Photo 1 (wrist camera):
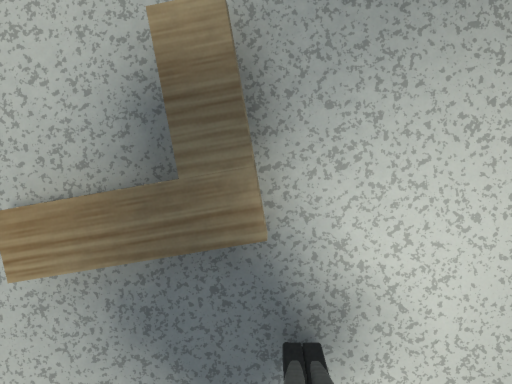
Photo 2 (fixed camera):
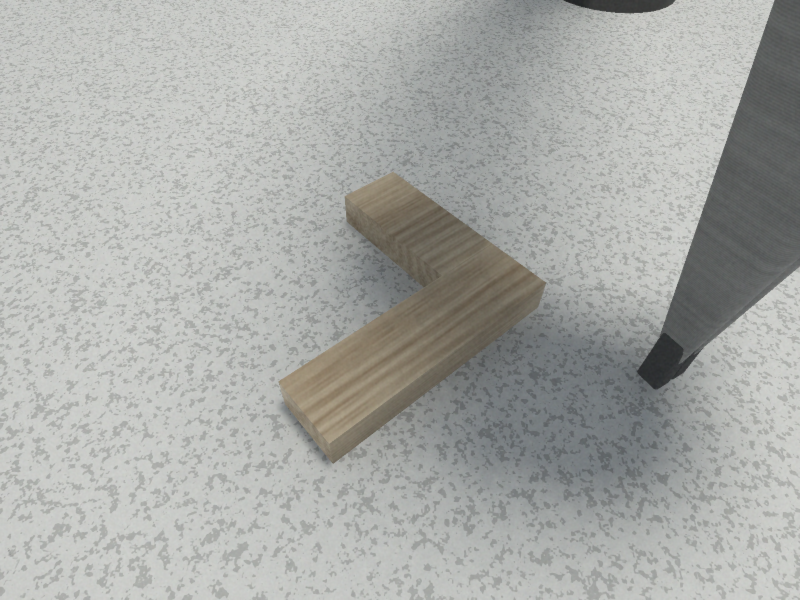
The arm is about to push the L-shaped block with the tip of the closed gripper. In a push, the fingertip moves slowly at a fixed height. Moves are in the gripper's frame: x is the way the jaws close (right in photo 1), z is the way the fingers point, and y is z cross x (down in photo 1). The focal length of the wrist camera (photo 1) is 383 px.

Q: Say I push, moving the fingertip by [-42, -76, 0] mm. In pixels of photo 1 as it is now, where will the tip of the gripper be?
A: [170, 122]

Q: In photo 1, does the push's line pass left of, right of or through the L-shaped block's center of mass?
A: Right of it

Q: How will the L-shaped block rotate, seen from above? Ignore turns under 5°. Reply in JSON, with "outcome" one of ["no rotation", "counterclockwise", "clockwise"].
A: {"outcome": "counterclockwise"}
